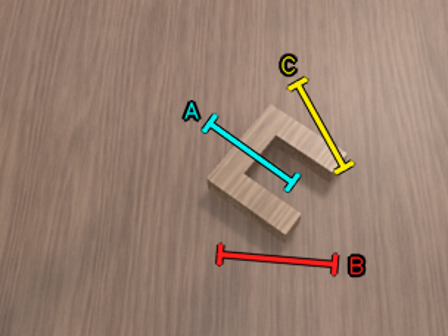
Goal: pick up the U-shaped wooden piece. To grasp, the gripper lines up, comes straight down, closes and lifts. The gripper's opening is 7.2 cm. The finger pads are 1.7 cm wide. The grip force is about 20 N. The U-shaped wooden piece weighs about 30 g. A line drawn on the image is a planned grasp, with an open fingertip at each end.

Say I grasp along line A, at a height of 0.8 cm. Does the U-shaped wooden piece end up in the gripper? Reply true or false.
true
